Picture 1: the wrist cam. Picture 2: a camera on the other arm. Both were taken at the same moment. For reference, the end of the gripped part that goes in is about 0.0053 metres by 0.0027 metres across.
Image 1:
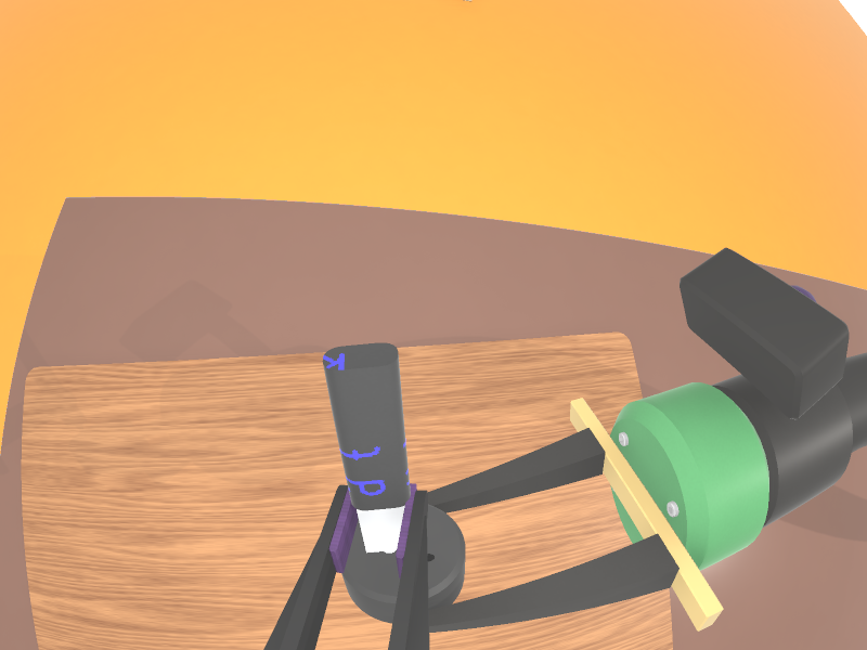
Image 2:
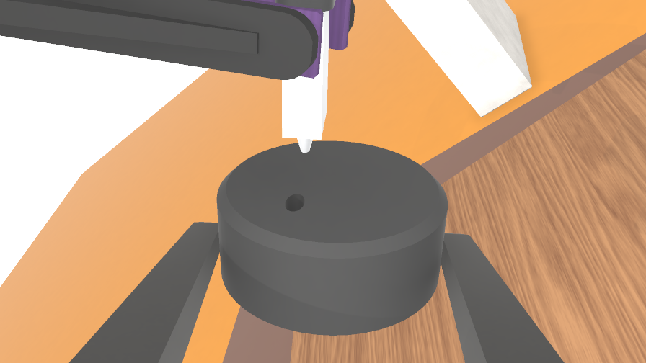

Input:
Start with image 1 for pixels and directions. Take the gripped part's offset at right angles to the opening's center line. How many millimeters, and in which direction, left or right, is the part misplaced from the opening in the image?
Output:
10 mm, left

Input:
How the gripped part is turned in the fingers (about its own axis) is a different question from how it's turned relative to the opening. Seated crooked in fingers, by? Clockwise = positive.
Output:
-13°

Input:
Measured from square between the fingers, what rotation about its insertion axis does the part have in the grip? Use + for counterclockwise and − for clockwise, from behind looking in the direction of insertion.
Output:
13°
